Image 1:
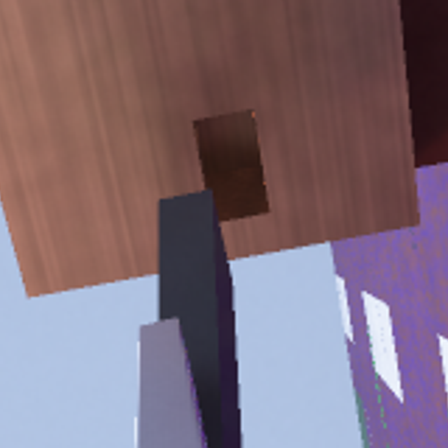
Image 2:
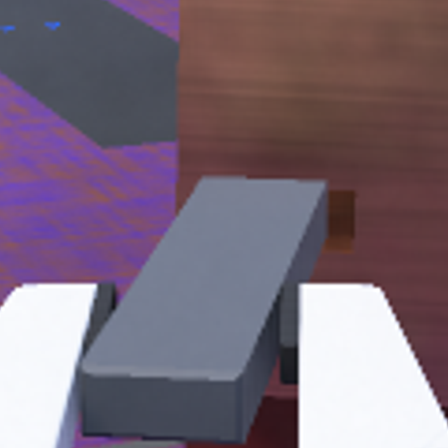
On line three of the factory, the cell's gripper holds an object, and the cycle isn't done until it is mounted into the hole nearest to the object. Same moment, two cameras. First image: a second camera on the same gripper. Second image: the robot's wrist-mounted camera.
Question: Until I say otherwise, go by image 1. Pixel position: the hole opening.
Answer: (231, 167)
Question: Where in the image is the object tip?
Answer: (196, 238)
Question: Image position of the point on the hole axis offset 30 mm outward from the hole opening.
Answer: (249, 288)
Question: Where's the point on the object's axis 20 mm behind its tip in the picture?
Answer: (199, 334)
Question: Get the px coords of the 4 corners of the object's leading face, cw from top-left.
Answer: (164, 199), (207, 191), (226, 275), (185, 282)
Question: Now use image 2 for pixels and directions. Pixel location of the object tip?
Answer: (265, 205)
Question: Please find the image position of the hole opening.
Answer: (290, 219)
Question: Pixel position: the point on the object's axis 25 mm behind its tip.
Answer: (231, 270)
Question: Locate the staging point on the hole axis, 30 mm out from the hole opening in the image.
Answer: (271, 308)
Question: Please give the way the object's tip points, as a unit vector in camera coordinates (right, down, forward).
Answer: [0.12, -0.28, 0.95]
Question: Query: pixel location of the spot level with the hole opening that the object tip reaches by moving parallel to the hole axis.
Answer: (273, 172)
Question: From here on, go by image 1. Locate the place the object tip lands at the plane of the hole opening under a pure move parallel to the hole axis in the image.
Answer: (191, 190)
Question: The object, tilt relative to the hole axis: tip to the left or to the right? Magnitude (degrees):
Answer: 2° right
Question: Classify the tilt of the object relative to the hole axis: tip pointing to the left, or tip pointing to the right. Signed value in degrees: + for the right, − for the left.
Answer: 2
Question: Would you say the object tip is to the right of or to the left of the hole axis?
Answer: left
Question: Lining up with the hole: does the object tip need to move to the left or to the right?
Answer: right
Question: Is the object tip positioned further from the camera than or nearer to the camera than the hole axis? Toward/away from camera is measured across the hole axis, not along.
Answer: further
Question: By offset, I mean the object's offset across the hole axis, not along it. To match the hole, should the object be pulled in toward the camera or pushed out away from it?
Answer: Pulled in
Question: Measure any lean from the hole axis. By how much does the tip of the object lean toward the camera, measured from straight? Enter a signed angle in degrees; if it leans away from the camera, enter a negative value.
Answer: 4°
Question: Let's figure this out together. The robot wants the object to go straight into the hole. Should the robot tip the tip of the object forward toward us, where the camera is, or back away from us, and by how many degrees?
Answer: Back away from us, 4 degrees.
